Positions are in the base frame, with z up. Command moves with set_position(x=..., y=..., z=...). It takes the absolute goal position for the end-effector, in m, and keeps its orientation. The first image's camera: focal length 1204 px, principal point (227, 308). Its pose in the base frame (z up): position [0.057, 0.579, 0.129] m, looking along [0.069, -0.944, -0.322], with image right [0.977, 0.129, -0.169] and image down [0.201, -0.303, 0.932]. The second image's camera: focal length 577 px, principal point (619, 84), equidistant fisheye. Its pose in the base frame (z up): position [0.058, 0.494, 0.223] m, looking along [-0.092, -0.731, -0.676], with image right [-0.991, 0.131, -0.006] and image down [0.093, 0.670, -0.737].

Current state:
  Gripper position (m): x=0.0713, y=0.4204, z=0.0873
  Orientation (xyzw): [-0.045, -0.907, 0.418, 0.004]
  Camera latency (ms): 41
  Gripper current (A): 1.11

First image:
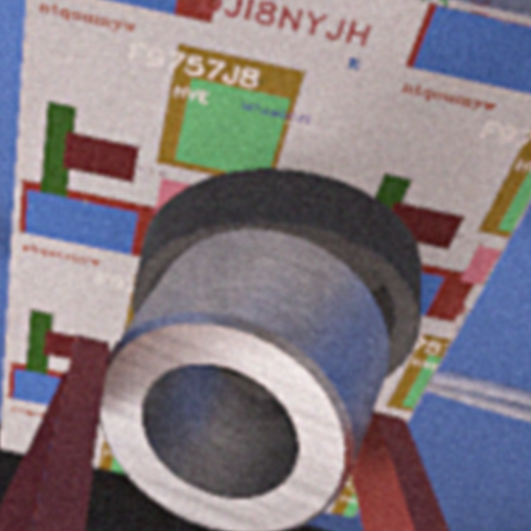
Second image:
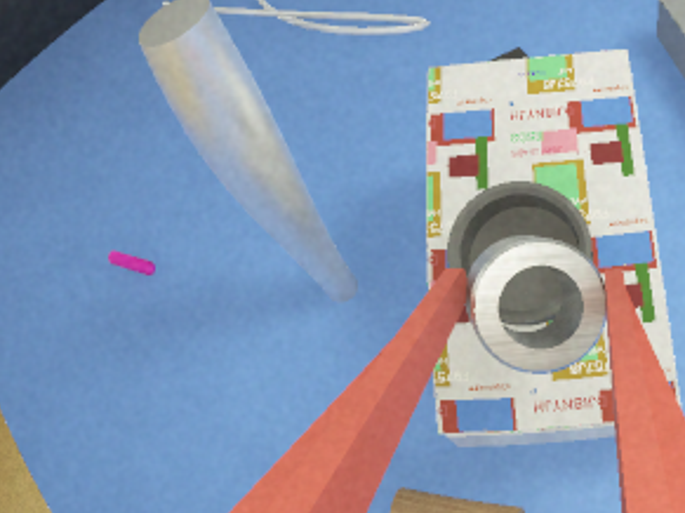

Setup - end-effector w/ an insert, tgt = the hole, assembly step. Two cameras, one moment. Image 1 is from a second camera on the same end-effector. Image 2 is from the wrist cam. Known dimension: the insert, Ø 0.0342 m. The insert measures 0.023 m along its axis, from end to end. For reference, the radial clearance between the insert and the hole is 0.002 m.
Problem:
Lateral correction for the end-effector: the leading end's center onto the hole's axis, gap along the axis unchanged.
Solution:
set_position(x=0.0741, y=0.4046, z=0.0929)

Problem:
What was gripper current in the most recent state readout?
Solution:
1.11 A

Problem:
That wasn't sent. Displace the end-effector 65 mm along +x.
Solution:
set_position(x=0.1363, y=0.4204, z=0.0873)
